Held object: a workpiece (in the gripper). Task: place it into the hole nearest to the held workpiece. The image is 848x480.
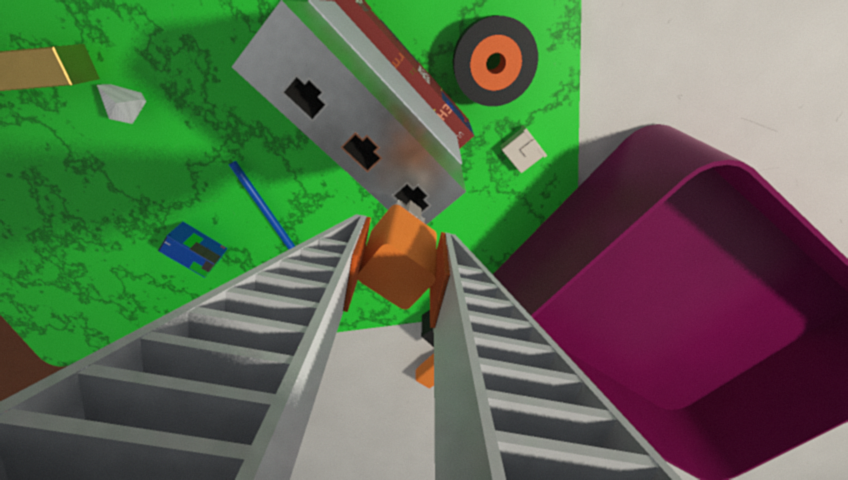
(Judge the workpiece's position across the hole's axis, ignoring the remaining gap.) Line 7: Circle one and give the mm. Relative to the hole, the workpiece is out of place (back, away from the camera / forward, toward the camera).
Back, away from the camera, 1 mm
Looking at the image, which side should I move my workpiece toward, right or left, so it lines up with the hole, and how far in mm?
Right, 1 mm
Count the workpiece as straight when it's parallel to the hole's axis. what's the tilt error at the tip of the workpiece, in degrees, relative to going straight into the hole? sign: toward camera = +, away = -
-3.7°
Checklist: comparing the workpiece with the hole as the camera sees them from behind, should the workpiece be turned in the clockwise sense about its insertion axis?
Yes
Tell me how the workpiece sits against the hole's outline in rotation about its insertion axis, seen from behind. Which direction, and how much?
Counterclockwise, 8.2 degrees
